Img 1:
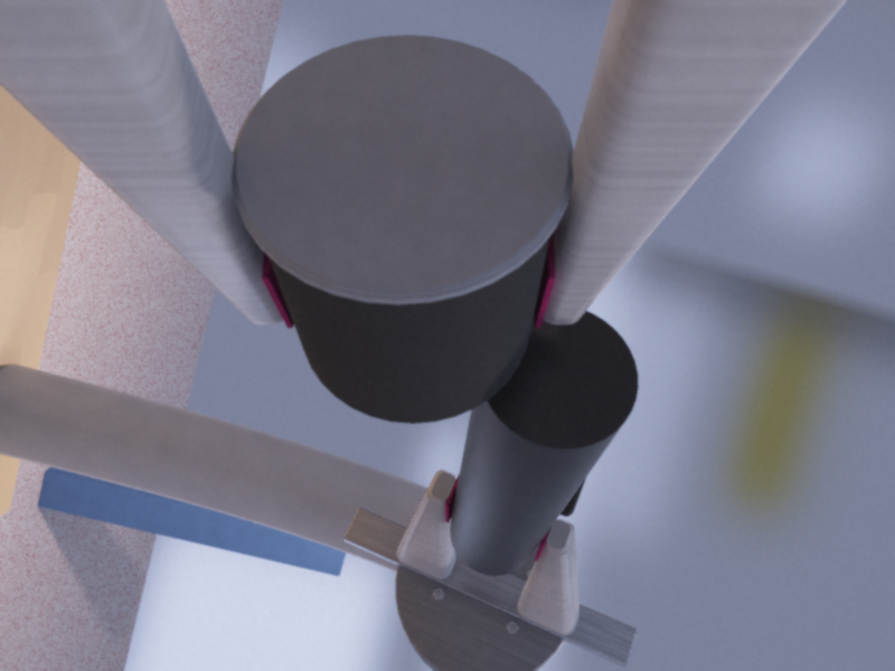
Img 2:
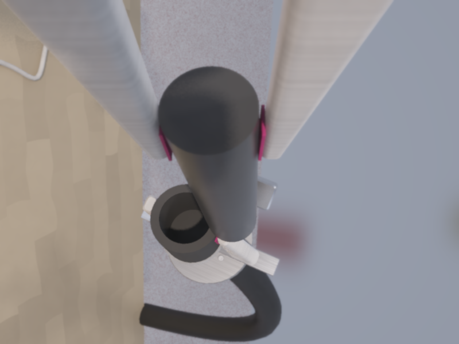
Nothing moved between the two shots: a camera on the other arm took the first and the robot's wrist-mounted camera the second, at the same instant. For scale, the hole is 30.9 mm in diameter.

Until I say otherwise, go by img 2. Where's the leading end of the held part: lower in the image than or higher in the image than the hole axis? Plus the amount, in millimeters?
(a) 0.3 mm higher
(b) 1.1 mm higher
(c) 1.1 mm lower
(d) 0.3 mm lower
c

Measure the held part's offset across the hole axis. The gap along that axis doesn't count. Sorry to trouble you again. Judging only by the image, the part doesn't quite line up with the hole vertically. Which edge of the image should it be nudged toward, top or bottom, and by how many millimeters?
Top, 1.1 mm

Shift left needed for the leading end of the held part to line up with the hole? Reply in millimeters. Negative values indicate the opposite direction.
27.3

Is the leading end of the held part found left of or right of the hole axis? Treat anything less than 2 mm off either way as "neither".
right

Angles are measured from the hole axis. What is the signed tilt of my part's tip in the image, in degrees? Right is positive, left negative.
2°

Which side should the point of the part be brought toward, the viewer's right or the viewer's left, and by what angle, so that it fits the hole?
The viewer's left, 2°
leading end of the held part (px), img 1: (559, 372)
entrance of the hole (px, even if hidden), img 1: (415, 315)
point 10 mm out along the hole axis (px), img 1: (417, 341)
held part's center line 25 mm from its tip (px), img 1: (538, 422)
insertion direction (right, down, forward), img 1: [0.00, -0.47, -0.88]
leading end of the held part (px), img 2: (232, 217)
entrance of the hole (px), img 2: (185, 217)
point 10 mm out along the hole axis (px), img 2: (183, 213)
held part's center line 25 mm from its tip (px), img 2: (229, 205)
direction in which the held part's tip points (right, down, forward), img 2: [0.06, 0.36, 0.93]
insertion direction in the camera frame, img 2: [0.02, 0.36, 0.93]
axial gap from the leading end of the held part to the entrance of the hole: 2.8 mm
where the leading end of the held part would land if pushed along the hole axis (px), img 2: (232, 219)
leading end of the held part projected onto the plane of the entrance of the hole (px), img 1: (561, 365)

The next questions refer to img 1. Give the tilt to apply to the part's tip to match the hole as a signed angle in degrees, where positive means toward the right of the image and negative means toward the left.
-2°

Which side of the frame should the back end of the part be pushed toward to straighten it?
Right
